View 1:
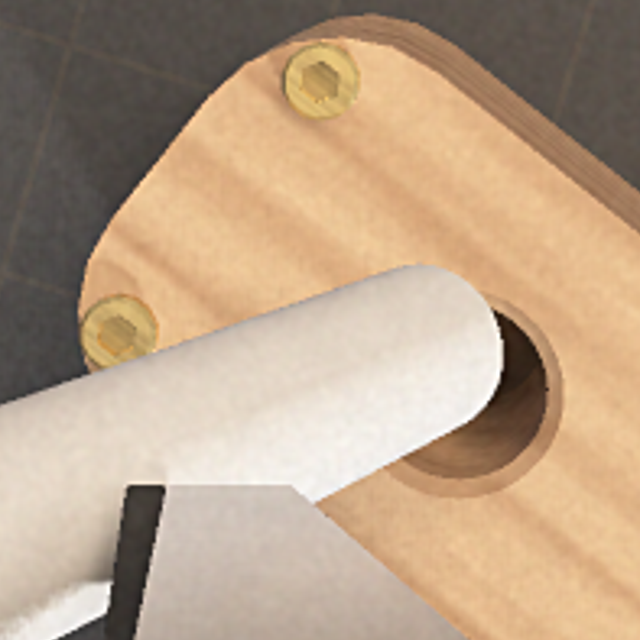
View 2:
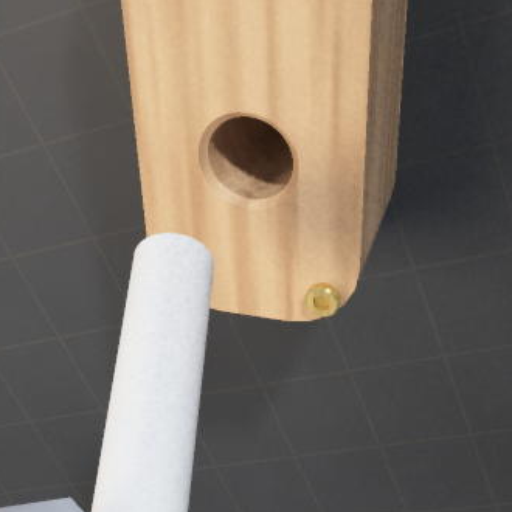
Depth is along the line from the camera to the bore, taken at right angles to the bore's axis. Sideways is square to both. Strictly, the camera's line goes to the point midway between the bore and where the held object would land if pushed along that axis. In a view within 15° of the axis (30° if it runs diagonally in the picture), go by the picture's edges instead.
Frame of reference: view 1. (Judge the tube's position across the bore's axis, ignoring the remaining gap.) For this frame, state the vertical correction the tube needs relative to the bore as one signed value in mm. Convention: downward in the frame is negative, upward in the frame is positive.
-7.0 mm
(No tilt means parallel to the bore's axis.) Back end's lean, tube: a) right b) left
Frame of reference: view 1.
b
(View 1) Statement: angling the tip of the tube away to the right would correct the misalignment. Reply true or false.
false
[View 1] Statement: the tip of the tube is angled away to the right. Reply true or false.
true
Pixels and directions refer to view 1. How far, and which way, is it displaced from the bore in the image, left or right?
1.4 mm left
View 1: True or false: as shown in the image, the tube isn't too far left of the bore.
False
